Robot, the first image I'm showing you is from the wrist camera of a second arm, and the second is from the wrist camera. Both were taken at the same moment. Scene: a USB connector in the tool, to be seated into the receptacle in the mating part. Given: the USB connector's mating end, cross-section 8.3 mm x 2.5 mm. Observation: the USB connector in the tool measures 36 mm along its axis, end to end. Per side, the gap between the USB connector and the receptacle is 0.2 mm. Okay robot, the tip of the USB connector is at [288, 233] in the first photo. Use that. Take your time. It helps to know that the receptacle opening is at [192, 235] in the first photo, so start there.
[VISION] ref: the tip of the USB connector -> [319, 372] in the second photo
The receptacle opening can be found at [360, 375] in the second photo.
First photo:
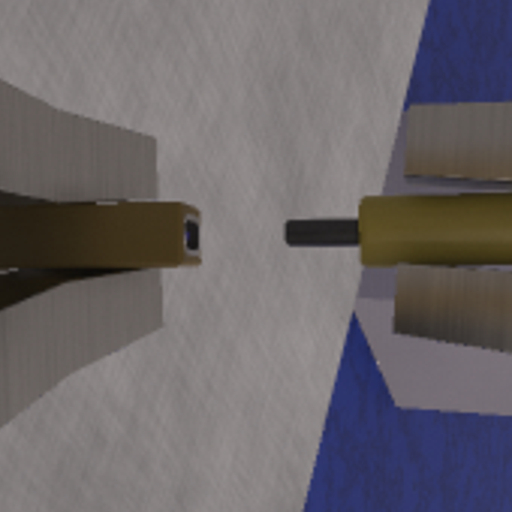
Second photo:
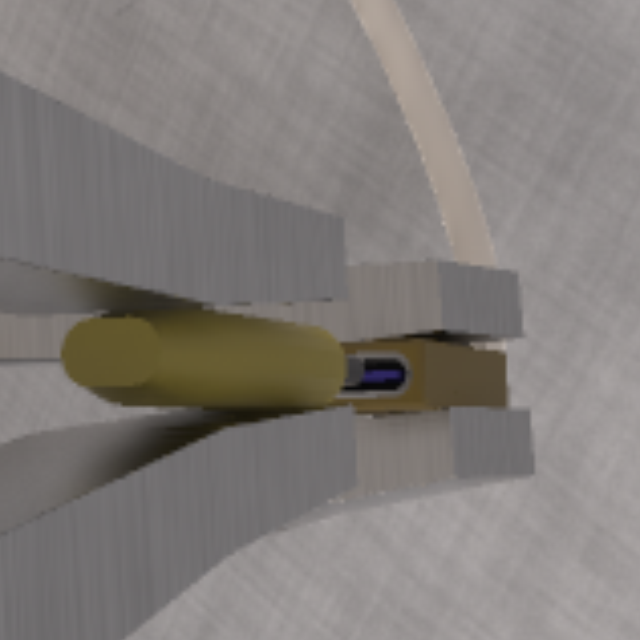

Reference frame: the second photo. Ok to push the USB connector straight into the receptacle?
Yes. It's lined up and straight, so guide it straight in.
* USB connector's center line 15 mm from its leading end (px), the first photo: [445, 230]
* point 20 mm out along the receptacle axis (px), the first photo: [398, 230]
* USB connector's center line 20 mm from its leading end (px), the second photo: [214, 362]
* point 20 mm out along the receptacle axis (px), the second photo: [265, 366]
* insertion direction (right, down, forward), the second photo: [0.35, 0.04, 0.94]
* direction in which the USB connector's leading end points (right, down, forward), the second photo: [0.35, 0.04, 0.94]
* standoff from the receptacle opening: 0.009 m
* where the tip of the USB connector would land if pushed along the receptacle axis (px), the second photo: [361, 376]
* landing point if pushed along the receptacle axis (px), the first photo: [192, 235]
